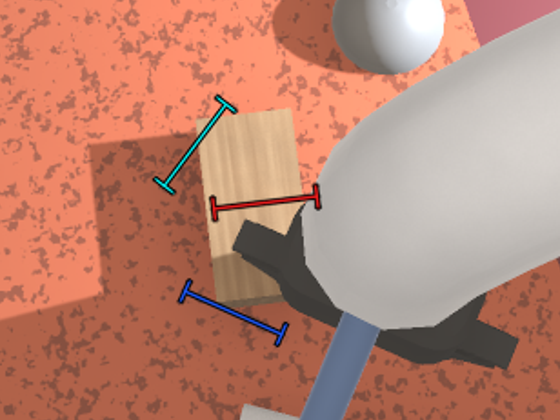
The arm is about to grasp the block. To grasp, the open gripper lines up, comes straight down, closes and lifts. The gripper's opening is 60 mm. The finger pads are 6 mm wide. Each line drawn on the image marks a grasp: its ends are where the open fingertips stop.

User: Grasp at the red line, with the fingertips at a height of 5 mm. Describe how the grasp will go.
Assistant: A finger hits the block on the way in.
